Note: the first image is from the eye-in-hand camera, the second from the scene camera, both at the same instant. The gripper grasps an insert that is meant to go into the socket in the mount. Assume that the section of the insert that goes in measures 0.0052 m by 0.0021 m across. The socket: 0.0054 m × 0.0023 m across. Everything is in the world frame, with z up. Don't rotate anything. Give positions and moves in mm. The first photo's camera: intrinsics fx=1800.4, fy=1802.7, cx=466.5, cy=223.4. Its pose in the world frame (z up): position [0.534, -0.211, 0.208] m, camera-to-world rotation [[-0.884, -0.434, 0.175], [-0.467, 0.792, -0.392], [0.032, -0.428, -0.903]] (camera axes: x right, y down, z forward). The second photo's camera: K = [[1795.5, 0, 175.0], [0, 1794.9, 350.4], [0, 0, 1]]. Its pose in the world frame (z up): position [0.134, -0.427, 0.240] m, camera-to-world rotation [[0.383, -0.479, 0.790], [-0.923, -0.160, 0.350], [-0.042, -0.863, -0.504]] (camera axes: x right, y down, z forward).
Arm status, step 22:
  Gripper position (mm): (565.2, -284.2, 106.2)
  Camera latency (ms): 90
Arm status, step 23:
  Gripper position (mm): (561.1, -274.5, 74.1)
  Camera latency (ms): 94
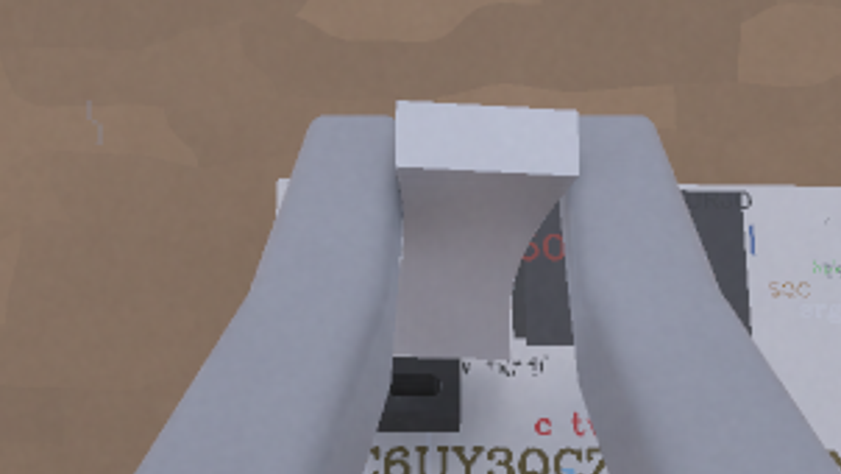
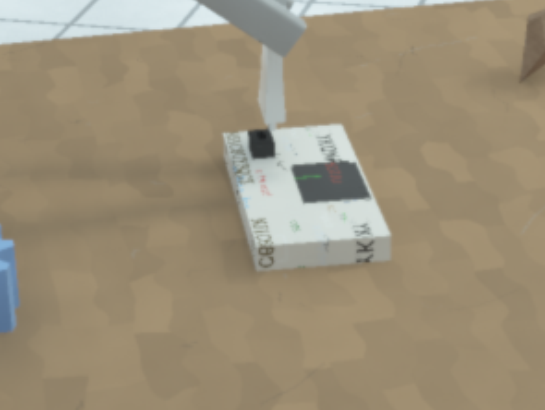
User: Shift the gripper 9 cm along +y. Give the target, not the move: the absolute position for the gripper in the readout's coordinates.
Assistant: (561.1, -184.5, 74.1)
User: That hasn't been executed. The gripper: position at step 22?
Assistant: (565.2, -284.2, 106.2)
